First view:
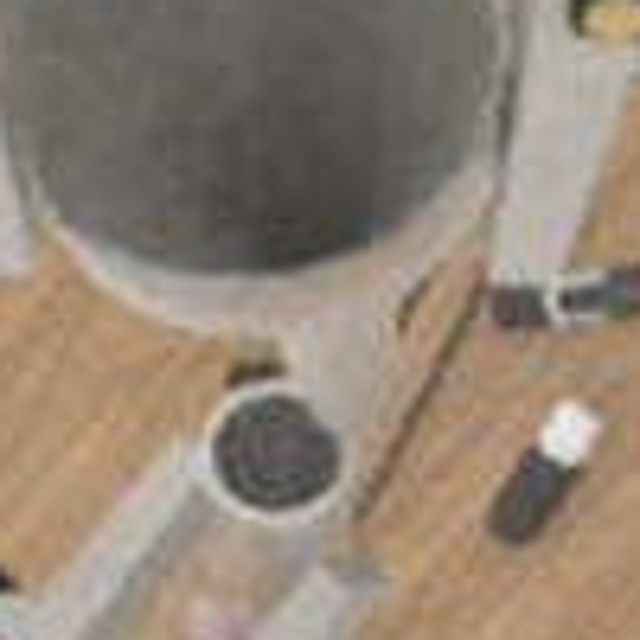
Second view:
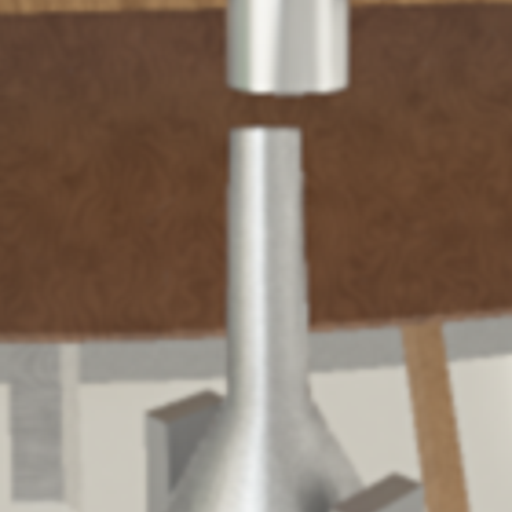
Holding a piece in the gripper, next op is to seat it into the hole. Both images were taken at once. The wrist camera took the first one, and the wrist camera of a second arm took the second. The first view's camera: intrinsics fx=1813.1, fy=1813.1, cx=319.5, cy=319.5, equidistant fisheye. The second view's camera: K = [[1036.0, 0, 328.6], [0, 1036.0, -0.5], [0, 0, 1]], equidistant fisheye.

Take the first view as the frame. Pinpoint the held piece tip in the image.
[355, 390]
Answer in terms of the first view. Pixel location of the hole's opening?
[277, 452]
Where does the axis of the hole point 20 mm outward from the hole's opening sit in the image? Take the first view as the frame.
[275, 380]
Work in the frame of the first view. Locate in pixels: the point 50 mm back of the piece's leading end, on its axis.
[301, 214]
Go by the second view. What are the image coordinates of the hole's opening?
[287, 83]
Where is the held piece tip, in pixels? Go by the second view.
[264, 129]
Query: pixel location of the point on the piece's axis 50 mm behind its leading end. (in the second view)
[268, 414]
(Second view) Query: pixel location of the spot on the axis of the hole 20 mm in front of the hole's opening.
[286, 204]
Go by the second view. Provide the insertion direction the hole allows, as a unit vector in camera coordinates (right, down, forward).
[0.01, -1.00, -0.07]
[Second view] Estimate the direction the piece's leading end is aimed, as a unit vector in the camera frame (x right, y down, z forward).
[-0.01, -0.99, 0.10]
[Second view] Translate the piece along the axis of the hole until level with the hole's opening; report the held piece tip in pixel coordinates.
[264, 74]
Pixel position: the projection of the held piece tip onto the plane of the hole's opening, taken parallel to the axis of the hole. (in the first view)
[353, 424]
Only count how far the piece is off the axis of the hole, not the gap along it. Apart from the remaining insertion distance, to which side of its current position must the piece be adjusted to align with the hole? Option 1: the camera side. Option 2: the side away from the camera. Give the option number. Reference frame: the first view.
1
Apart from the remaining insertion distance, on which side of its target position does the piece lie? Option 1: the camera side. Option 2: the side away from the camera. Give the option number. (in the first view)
2
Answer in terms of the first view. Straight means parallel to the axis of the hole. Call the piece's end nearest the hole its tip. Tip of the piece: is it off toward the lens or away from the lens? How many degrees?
Away from the lens, 7°
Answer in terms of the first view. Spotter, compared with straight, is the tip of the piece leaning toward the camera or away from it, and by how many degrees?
Away from the camera, 7°
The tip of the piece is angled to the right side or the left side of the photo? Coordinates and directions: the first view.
It is angled to the right side.
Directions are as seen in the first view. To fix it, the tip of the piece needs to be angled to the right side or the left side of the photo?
It needs to be angled to the left side.
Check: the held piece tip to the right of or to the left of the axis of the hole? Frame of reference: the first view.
Right
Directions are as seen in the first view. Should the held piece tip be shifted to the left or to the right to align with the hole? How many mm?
Left, 9 mm
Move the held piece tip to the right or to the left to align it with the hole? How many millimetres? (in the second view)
Right, 4 mm
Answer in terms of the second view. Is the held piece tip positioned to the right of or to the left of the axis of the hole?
Left
